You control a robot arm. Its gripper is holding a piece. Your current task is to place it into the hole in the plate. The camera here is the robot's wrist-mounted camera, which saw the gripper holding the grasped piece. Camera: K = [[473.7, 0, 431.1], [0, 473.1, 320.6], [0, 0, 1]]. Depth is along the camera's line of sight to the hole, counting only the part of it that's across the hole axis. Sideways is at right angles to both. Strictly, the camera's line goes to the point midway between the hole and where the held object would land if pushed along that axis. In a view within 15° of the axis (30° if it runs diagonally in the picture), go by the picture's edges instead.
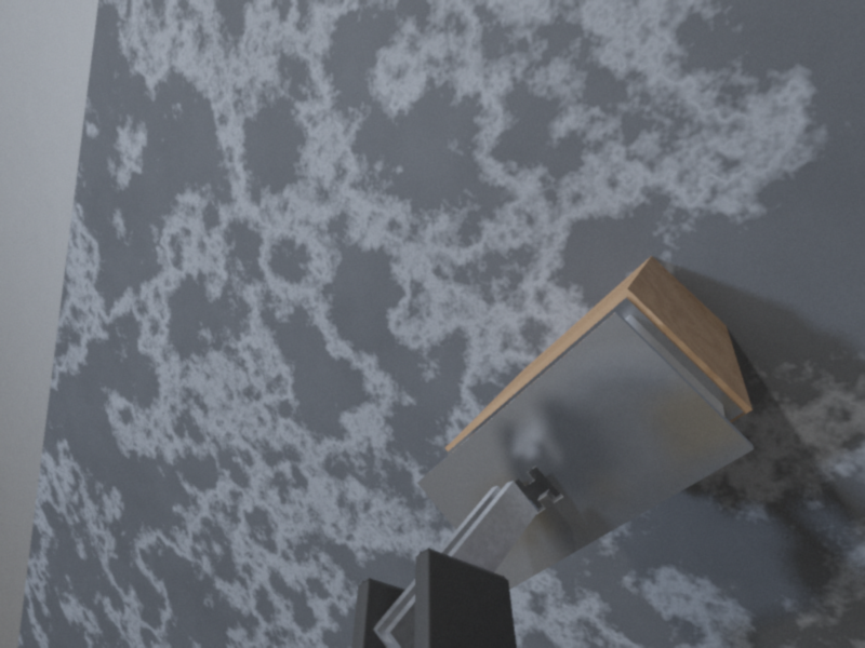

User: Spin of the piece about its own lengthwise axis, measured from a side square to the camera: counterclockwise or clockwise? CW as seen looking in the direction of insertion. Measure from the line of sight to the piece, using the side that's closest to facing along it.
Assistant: clockwise
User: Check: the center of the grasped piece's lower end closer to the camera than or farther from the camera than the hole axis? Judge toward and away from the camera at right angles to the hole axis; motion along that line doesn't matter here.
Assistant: closer
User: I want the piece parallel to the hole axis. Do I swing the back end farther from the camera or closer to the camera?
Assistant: closer
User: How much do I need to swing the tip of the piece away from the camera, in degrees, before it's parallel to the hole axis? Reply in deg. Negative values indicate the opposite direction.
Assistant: +21
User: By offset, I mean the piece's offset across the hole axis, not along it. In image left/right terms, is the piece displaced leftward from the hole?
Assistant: Yes
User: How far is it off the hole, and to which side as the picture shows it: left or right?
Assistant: 3 mm to the left
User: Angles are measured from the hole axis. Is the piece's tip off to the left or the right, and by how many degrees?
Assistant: The right, 6°
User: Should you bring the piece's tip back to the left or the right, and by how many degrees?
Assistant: The left, 6°
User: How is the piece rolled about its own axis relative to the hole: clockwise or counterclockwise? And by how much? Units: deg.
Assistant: clockwise, 6°
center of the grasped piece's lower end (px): [514, 499]
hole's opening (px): [535, 490]
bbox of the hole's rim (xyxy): [513, 468, 559, 512]
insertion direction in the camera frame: [0.47, -0.21, 0.86]
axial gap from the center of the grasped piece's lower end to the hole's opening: 9 mm
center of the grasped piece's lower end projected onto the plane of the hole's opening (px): [526, 479]
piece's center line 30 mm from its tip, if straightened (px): [454, 599]
